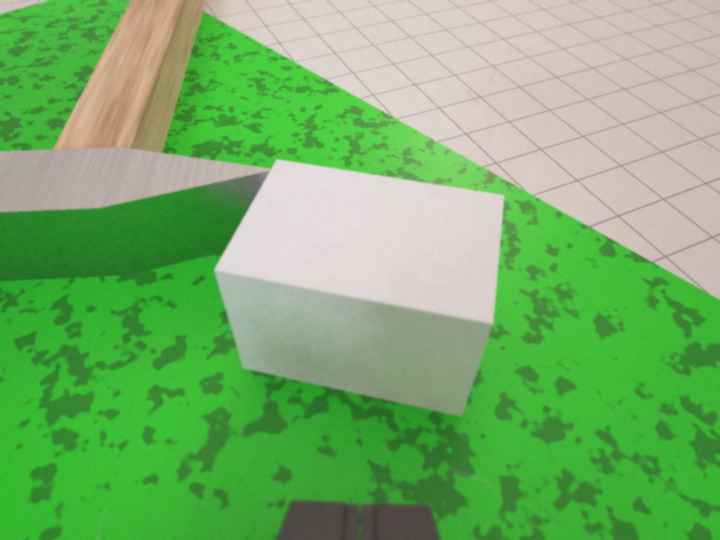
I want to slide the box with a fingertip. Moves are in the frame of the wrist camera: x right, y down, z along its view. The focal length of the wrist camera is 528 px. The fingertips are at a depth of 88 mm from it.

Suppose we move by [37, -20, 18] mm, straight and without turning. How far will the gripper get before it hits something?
All the way

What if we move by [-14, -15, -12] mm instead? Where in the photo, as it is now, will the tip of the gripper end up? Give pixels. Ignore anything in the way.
[262, 474]

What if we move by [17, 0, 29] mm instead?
[437, 472]

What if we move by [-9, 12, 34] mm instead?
[322, 514]

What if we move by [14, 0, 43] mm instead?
[415, 450]
